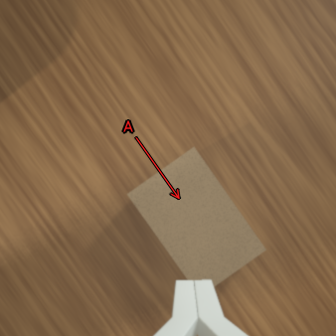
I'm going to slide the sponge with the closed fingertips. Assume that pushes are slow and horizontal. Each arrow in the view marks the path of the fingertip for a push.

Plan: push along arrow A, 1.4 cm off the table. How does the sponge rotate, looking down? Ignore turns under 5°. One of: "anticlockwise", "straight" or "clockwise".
straight
